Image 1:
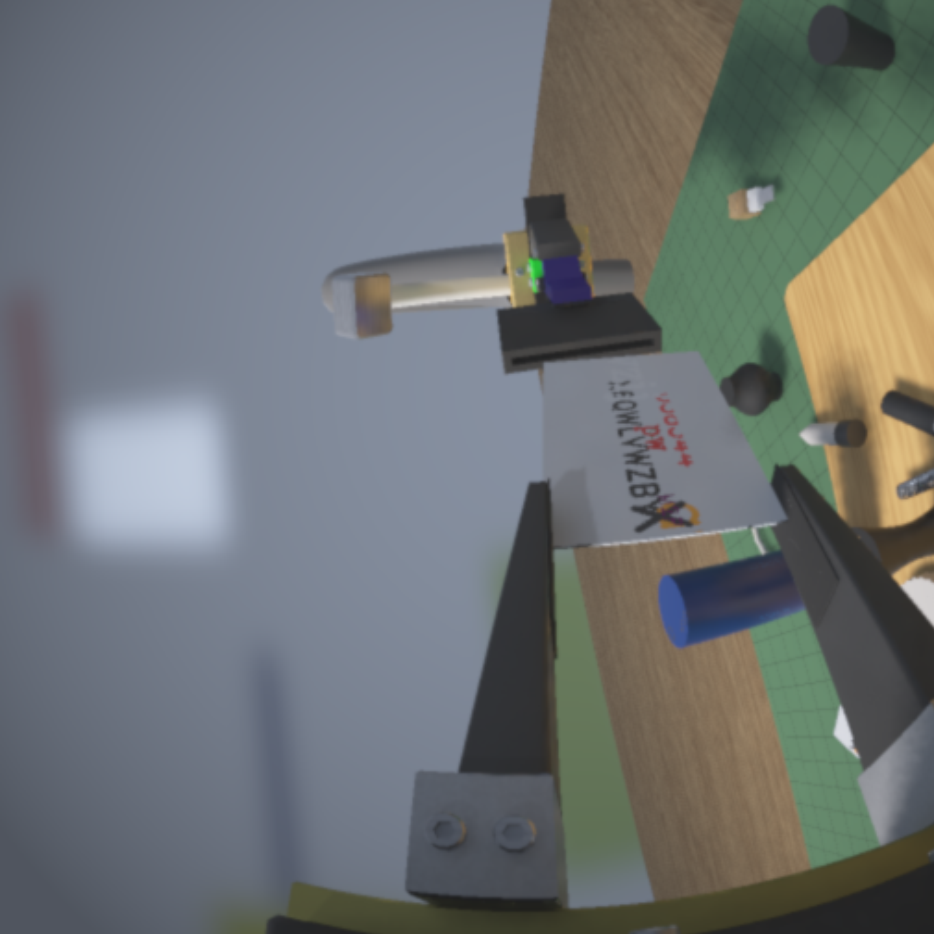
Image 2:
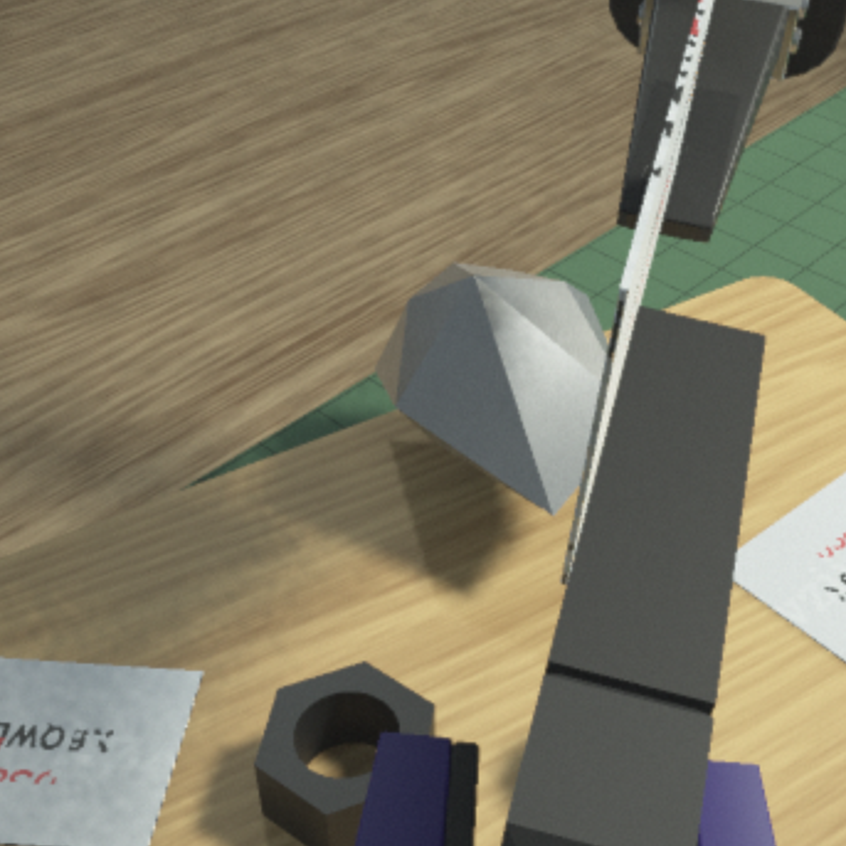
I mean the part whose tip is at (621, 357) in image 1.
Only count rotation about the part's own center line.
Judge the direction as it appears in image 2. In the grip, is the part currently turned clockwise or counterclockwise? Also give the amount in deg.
Clockwise, 3 degrees
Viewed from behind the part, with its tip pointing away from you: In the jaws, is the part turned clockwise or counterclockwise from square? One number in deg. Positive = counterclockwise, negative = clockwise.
3
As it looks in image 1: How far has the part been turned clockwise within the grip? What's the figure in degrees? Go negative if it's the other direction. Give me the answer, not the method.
-3
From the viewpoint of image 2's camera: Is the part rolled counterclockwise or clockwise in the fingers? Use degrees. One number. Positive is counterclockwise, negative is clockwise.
-3
